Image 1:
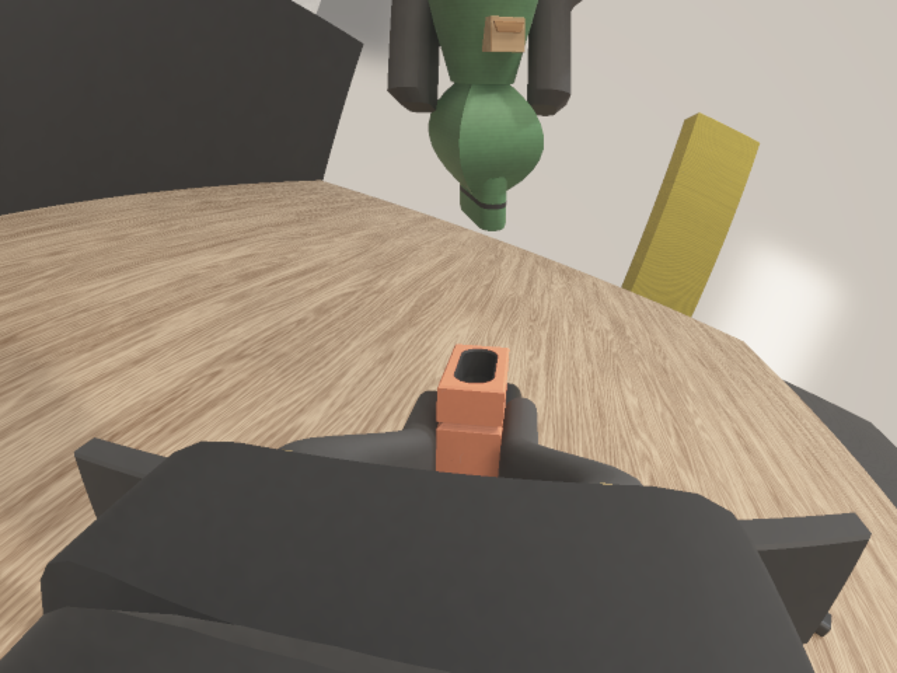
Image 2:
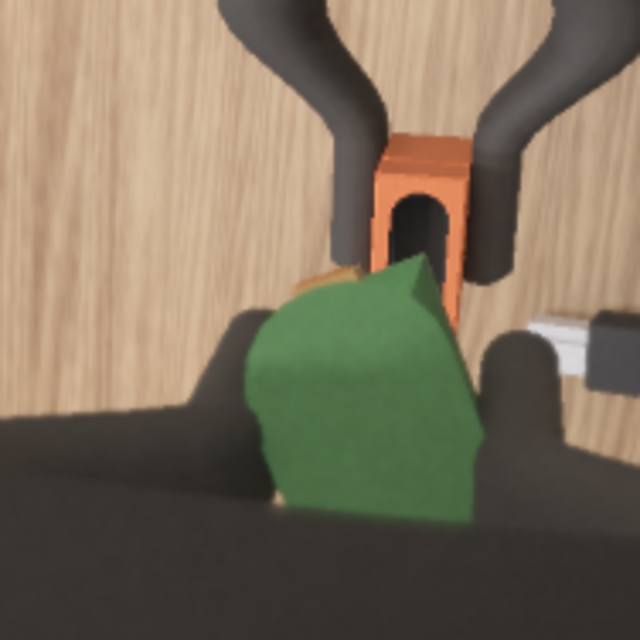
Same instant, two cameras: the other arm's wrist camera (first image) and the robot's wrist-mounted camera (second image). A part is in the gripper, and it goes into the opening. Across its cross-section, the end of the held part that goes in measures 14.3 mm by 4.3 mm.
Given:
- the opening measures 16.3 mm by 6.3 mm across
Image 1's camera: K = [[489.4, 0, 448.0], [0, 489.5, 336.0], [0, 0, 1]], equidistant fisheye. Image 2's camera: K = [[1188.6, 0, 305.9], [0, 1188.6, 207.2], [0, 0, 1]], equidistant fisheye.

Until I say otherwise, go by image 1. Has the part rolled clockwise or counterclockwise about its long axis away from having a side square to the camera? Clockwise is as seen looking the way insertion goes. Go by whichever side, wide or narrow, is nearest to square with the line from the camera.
Counterclockwise

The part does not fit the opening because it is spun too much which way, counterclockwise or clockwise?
counterclockwise

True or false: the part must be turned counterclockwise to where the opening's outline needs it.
False

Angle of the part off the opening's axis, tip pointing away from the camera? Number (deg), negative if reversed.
14

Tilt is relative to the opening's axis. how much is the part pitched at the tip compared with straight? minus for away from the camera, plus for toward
-14°

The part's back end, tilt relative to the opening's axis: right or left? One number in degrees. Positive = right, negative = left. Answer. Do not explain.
-1

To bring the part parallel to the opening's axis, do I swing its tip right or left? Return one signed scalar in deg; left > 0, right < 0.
1

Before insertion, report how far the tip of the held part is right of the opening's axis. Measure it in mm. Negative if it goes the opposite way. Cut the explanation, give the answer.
0

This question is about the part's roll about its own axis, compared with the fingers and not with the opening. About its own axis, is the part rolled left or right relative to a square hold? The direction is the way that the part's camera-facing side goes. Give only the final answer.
Right
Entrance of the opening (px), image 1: x=477, y=364
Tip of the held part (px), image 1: x=481, y=217
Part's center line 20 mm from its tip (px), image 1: x=481, y=100
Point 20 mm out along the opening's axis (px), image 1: x=481, y=255
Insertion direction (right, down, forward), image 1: [-0.02, 0.95, 0.32]
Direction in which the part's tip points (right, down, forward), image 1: [0.02, 0.84, 0.54]
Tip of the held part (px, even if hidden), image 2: x=400, y=349
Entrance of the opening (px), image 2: x=416, y=260
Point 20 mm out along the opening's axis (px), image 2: x=403, y=320
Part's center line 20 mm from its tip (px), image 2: x=385, y=384
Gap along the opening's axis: 26 mm
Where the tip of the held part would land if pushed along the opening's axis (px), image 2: x=419, y=265
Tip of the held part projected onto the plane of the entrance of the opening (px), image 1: x=475, y=363
